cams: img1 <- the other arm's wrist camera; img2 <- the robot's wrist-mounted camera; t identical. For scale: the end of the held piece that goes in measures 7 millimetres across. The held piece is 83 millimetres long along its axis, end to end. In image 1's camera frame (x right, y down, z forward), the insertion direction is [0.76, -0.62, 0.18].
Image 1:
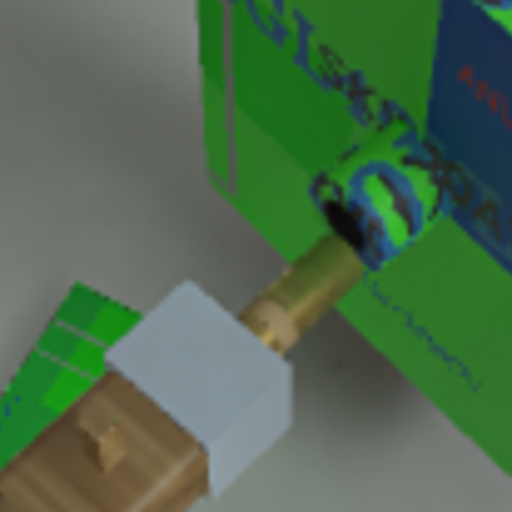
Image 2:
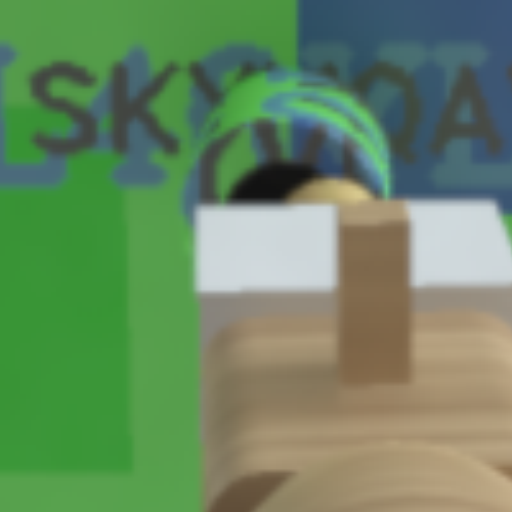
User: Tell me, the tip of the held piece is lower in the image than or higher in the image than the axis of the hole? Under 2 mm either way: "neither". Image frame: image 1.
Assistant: lower

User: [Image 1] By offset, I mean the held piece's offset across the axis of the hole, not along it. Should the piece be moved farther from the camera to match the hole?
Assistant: Yes

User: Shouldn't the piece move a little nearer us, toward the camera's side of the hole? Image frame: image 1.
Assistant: No

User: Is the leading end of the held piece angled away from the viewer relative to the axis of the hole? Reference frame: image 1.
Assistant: yes

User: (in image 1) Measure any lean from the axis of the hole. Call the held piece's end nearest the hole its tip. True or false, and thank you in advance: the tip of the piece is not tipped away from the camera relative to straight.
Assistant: False

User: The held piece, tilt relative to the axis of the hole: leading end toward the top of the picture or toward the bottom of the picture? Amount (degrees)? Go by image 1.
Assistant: up, 4 degrees

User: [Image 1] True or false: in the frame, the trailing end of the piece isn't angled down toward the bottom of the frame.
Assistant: False

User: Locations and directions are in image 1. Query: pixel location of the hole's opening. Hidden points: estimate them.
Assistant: [343, 225]

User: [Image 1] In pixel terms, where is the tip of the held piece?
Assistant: [343, 256]

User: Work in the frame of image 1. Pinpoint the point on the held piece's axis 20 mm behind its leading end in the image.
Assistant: [227, 365]

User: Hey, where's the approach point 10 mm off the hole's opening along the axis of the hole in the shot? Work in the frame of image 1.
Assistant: [281, 275]

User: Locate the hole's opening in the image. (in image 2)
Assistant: [283, 218]

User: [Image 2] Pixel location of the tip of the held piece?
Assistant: [330, 231]

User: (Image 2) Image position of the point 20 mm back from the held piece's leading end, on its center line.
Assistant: [349, 344]

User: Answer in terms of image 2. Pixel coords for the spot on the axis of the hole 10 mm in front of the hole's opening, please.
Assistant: [275, 269]

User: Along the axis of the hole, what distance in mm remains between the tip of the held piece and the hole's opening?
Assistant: 3 mm

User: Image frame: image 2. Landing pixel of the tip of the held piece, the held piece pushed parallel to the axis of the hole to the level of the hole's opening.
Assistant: [331, 216]

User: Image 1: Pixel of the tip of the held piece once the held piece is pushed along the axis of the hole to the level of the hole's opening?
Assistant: [361, 242]

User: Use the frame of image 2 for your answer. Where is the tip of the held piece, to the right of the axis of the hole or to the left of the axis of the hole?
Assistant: right
